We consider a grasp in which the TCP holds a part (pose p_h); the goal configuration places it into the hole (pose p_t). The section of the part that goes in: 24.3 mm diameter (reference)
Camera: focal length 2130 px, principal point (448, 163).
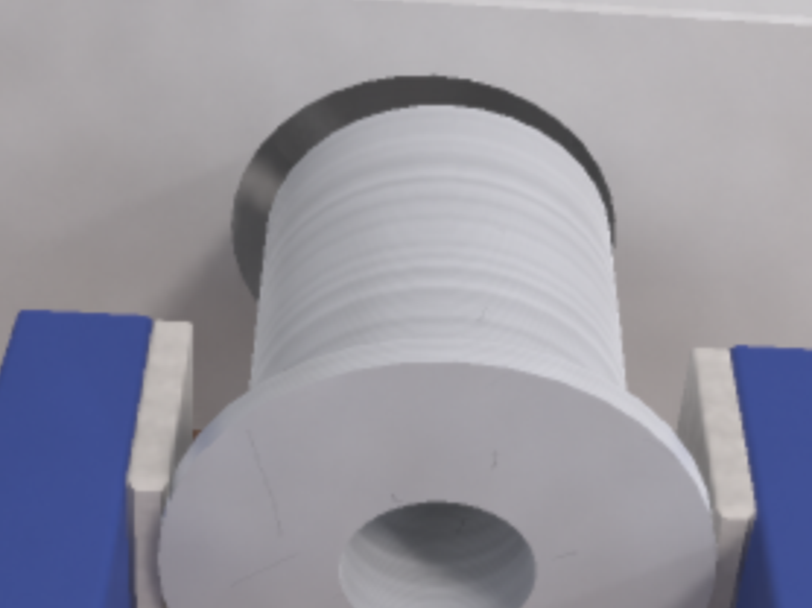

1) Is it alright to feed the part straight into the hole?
Yes. It's lined up and straight, so slide it straight in.
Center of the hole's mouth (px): (423, 235)
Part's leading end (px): (438, 247)
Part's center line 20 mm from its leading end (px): (437, 443)
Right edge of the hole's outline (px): (615, 238)
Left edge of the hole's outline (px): (231, 232)
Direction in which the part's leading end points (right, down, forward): [0.00, -0.58, 0.81]
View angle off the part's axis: 38.0°
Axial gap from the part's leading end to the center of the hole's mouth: 2 mm
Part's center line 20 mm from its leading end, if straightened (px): (436, 443)
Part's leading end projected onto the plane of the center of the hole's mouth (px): (438, 233)
